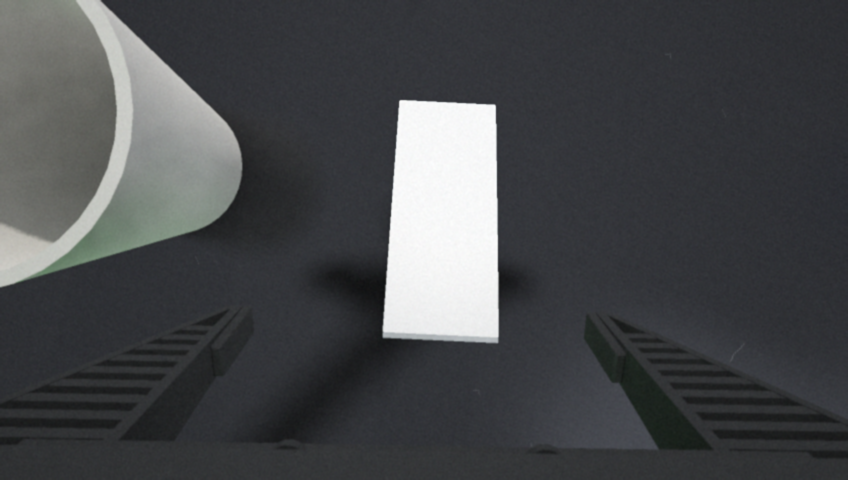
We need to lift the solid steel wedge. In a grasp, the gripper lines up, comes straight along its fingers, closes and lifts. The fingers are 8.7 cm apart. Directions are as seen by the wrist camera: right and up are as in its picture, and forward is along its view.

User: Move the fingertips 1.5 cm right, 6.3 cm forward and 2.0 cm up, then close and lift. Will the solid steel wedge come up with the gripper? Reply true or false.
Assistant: true

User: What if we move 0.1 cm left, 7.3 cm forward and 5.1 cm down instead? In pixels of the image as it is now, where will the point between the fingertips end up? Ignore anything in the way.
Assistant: [418, 421]

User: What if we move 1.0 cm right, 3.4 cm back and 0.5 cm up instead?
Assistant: [467, 323]
